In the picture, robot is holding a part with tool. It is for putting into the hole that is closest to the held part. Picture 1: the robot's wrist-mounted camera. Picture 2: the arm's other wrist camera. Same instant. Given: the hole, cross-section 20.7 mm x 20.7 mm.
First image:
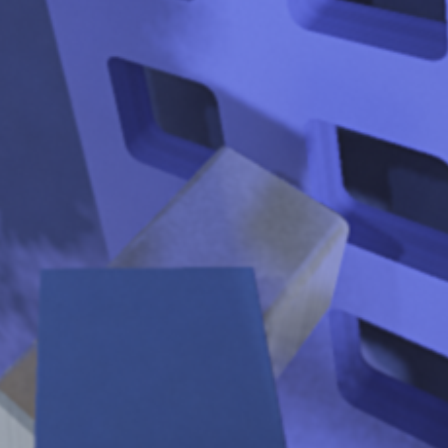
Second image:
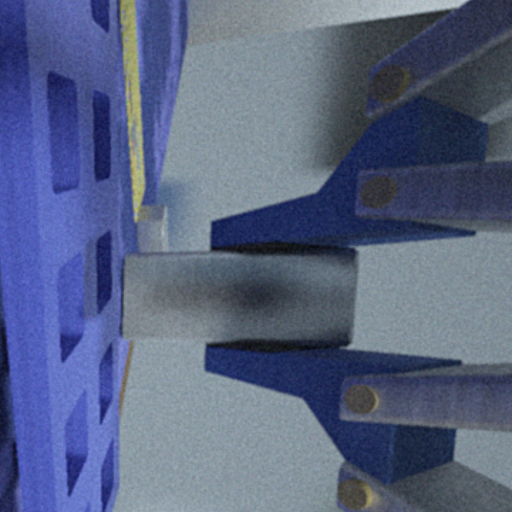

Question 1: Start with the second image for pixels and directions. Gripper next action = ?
Roll the part 16° anticlockwise, as seen from its tail end. Shift the part 2.4 mm toward the bottom of the picture and 9.0 mm toward the viewer. Then push it straight in.
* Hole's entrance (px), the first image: (380,199)
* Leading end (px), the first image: (277,223)
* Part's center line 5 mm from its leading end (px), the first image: (256,248)
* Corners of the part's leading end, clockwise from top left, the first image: (228,145), (346,218), (326,301), (218,228)
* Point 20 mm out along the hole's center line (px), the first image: (304,305)
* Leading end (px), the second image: (126,296)
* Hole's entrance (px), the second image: (72,306)
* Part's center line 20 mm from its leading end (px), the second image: (219,297)
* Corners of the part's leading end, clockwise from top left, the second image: (121,256), (131,261), (129,331), (119,336)
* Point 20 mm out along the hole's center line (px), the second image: (165,308)
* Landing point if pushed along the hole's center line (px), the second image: (82,295)
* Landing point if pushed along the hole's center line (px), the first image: (316,175)
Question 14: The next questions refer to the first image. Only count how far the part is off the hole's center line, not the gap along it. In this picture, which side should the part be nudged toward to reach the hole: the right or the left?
It should be nudged toward the right.
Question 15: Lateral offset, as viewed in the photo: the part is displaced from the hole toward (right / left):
Left
